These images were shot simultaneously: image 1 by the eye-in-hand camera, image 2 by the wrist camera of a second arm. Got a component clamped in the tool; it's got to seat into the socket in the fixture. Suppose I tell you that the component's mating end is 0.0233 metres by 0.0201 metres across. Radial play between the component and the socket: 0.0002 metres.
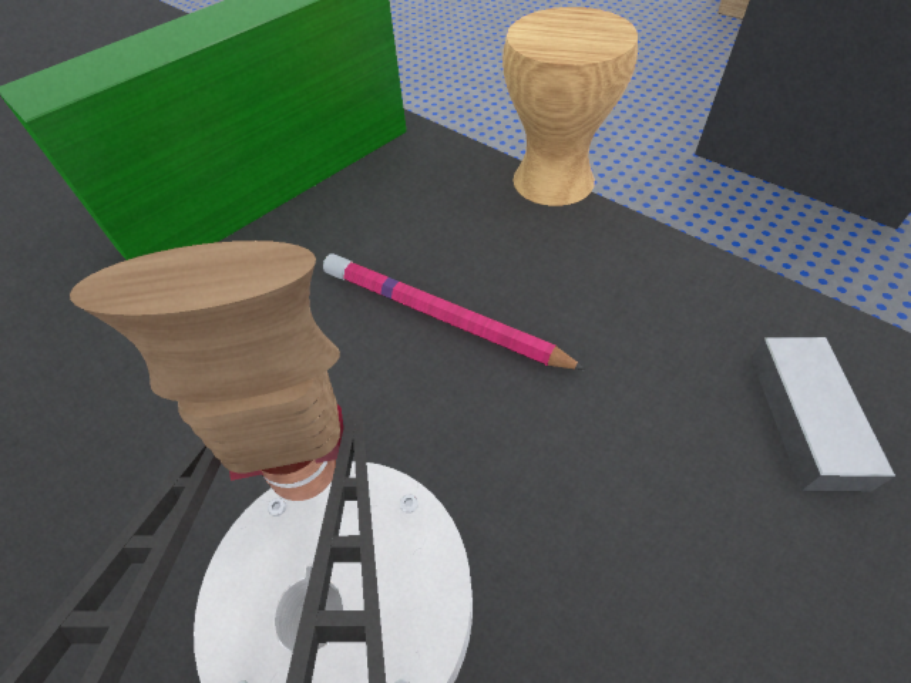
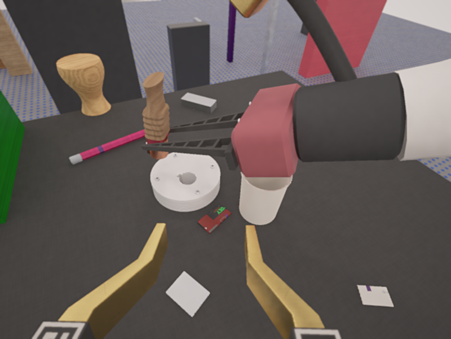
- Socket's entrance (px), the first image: (308,613)
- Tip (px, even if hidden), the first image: (302,468)
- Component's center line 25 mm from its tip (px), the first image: (284,434)
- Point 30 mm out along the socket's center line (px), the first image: (277,591)
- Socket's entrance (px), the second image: (187,178)
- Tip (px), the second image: (159,154)
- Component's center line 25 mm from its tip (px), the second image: (158,136)
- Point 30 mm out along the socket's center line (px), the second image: (186,159)
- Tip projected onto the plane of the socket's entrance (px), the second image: (162,170)
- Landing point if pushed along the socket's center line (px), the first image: (324,500)
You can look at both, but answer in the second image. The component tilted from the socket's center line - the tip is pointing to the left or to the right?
Left
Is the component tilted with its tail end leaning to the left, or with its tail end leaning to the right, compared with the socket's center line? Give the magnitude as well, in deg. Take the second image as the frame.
Right, 5.3°
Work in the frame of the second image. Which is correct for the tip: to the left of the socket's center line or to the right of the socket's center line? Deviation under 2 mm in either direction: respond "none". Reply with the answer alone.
Left
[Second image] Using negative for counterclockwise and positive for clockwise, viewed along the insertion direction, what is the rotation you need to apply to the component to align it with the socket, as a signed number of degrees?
+12.4°
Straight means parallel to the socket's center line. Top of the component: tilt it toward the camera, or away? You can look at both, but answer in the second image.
Toward
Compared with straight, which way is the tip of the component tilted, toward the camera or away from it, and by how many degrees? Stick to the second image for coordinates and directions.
Toward the camera, 2.5°
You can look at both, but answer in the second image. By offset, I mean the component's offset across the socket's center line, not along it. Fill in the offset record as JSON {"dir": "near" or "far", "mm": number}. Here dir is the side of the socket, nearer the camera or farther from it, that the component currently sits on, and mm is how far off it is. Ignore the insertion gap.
{"dir": "far", "mm": 19.7}
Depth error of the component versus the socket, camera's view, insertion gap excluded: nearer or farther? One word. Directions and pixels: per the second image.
farther
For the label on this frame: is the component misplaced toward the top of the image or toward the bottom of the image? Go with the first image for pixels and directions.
Top
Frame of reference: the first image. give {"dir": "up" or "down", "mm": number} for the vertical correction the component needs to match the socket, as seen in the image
{"dir": "down", "mm": 34.6}
